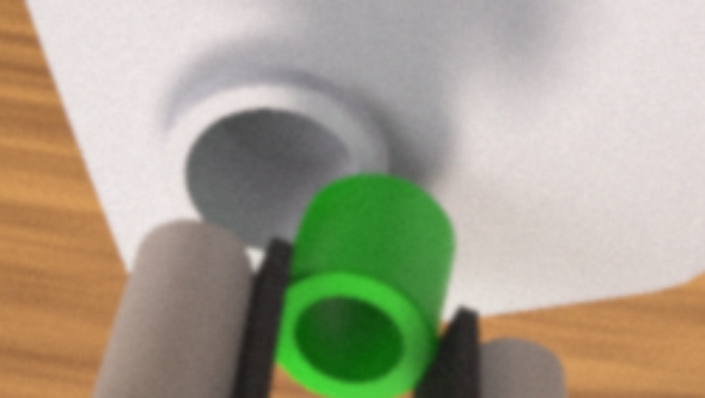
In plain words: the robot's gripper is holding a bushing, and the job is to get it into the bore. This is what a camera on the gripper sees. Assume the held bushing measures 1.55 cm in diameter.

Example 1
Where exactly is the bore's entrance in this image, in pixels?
[271, 183]
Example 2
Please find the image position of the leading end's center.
[378, 240]
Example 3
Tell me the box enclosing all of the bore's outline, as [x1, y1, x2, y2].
[184, 107, 360, 253]
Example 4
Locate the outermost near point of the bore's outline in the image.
[280, 108]
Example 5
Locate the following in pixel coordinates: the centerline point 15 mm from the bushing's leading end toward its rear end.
[350, 333]
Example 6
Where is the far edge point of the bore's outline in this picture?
[263, 251]
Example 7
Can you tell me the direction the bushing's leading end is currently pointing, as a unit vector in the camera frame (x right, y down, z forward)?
[0.12, -0.44, 0.89]
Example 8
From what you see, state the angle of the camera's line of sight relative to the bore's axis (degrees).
36°
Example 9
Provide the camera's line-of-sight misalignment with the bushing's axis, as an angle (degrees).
36°
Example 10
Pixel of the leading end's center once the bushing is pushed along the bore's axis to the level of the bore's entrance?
[379, 224]
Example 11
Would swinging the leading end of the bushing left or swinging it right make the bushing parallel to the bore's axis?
Left
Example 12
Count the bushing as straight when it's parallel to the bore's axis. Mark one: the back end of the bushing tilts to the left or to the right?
left
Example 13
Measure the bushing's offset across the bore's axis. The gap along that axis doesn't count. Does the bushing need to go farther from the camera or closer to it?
Closer to the camera, by 3 mm.
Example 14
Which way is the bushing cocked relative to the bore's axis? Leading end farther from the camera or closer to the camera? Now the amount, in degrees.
Farther, 2°
